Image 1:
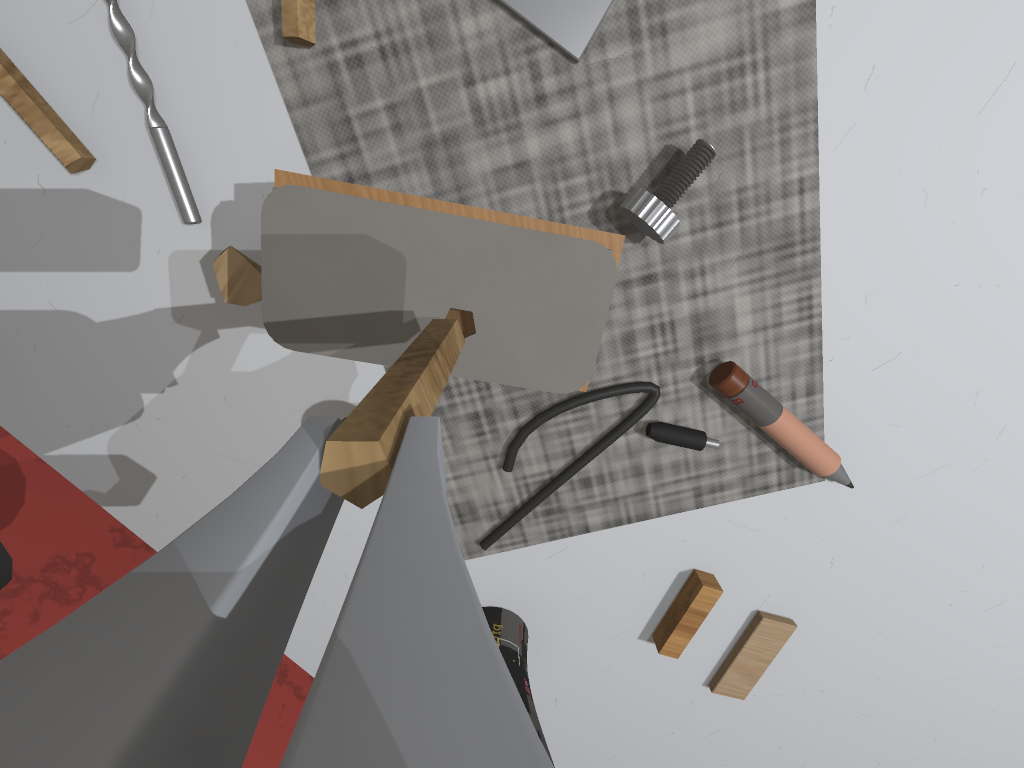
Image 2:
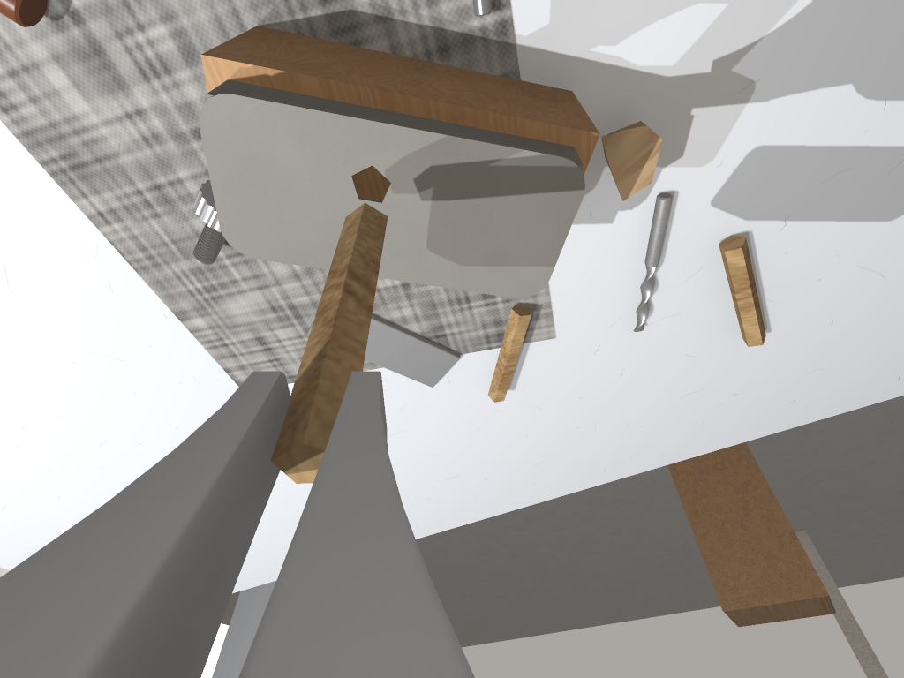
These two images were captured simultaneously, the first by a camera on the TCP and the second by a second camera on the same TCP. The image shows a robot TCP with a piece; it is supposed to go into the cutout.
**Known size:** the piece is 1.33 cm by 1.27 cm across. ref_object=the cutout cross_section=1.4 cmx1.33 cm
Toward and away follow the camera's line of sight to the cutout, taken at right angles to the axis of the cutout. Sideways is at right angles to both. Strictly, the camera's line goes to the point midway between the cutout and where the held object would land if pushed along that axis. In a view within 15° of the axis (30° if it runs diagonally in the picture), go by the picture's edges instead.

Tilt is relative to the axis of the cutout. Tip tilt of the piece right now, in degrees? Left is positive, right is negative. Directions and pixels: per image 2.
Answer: +2°
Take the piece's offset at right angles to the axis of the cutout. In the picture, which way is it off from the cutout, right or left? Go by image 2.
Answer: right
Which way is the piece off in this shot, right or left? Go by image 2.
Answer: It's off to the right.
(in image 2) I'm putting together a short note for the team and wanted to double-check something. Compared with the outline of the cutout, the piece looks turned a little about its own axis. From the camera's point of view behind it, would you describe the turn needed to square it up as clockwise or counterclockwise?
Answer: Clockwise
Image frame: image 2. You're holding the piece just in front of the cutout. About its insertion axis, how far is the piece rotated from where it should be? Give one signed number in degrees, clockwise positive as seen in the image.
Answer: -10°
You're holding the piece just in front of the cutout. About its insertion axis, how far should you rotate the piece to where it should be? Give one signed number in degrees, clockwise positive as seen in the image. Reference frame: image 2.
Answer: +10°
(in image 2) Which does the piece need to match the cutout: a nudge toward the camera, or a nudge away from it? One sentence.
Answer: It needs a nudge toward the camera.
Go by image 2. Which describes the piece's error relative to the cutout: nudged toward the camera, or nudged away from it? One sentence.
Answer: It's nudged away from the camera.
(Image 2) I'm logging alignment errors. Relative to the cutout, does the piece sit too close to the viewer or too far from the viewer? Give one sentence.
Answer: It sits too far from the viewer.
